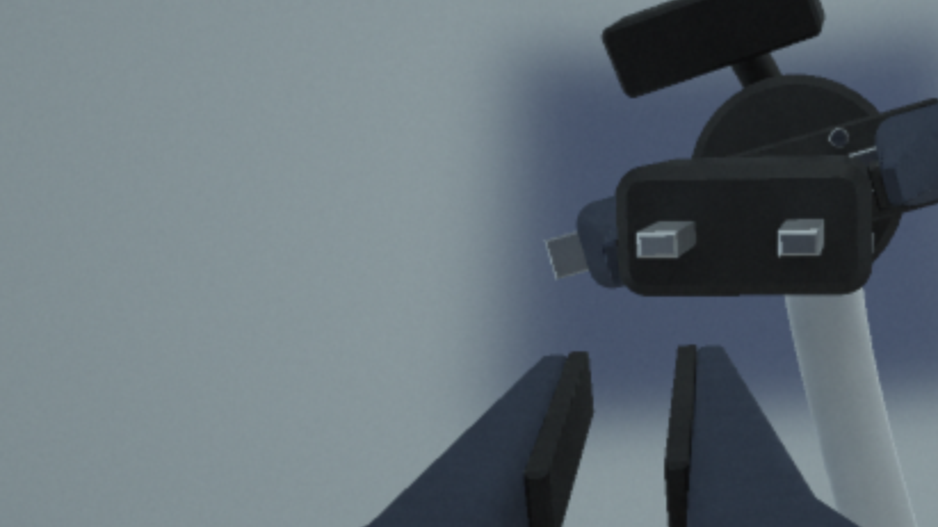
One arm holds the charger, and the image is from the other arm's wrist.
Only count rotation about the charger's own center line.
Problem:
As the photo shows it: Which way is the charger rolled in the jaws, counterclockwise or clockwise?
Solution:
Clockwise
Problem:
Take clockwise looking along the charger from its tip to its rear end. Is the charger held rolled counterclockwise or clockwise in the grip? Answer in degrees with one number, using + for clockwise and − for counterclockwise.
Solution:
+15
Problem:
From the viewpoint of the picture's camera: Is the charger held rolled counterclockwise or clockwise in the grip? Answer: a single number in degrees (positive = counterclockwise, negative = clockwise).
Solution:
-15
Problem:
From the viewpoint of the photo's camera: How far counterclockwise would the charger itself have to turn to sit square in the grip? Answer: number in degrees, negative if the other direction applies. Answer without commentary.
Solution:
+15
